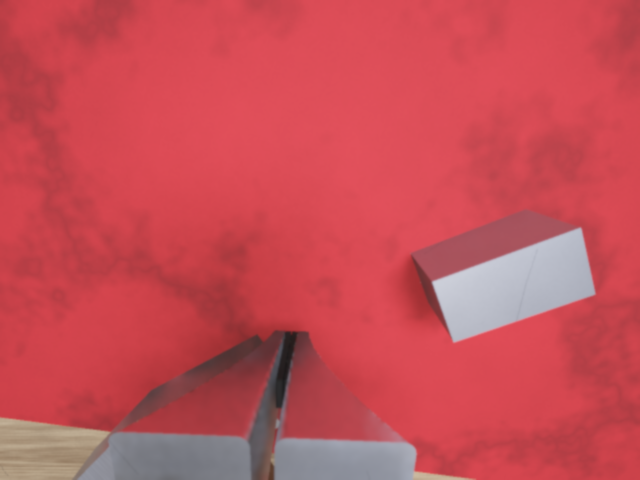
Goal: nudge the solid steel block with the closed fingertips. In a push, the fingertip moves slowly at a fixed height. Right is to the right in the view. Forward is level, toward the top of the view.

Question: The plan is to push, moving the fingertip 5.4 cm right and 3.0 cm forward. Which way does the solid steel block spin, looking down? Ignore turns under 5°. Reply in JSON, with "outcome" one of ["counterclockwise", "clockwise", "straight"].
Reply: {"outcome": "clockwise"}

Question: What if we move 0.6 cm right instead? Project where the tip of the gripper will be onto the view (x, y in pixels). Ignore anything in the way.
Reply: (307, 342)

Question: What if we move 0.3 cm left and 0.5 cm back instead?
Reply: (284, 354)

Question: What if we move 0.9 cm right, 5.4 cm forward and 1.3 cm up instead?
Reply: (313, 211)
